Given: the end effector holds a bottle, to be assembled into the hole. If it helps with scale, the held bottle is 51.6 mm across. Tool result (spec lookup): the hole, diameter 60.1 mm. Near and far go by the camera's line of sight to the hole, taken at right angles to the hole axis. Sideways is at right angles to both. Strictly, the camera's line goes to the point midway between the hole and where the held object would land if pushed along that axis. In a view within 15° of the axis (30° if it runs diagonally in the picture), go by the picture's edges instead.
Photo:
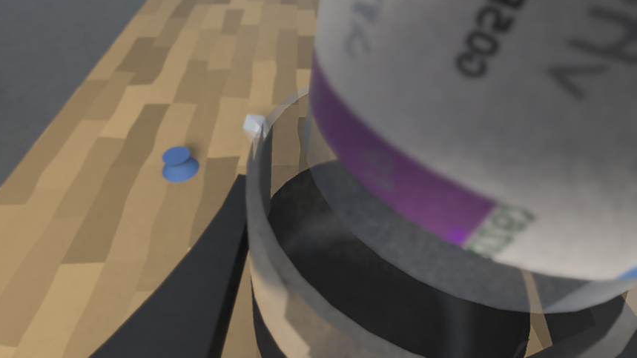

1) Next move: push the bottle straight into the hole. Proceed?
Yes. It's lined up and straight, so slide it straight in.
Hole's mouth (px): (432,173)
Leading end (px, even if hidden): (457,157)
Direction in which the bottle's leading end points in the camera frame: [-0.09, 0.68, 0.73]
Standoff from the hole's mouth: 4.1 mm
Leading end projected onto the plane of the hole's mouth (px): (447,173)
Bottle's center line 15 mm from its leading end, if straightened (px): (505,79)
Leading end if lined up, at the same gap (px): (442,157)
